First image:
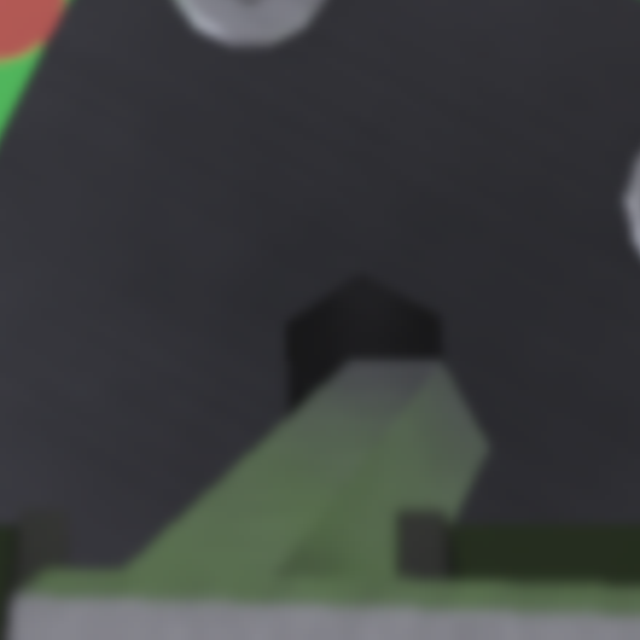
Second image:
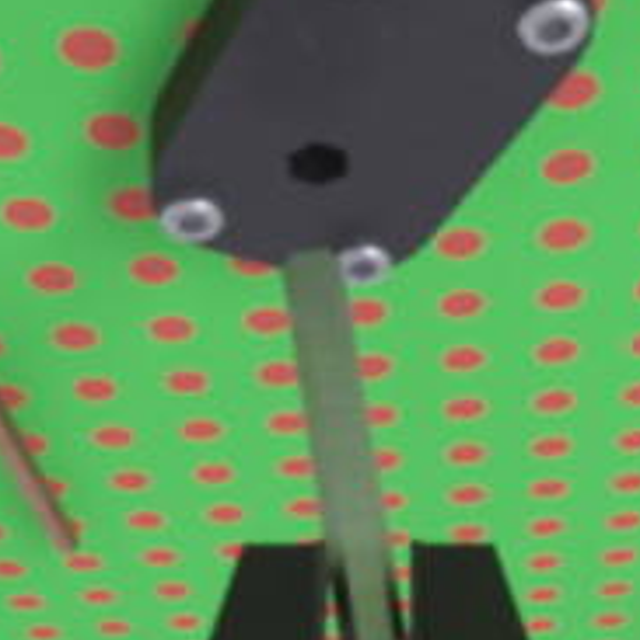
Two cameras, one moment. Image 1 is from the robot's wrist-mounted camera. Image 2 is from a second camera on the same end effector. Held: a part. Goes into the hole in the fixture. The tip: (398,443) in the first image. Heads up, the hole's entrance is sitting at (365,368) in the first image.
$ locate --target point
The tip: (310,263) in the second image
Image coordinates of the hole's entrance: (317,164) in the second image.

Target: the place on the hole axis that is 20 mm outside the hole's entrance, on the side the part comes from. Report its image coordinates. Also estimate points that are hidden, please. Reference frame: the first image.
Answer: (361,472)
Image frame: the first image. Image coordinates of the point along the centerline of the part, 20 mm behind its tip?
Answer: (324,545)
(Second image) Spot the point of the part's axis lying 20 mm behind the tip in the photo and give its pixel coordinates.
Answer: (342,450)
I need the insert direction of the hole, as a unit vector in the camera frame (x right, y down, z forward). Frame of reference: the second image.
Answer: [-0.05, -0.90, 0.43]
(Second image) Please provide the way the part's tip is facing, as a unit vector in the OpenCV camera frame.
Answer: [-0.15, -0.91, 0.38]
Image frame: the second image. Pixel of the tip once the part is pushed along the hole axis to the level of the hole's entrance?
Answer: (305,161)
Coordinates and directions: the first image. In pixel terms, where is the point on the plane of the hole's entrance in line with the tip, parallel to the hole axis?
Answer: (397,383)
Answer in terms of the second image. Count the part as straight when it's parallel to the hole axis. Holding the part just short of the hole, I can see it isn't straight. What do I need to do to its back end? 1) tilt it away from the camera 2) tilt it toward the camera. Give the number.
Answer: 2
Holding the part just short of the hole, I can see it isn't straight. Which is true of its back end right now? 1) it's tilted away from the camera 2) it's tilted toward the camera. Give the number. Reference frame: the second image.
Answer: 1
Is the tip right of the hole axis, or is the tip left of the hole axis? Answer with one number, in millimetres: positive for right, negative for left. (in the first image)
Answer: 1
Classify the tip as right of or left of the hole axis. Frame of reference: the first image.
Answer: Right
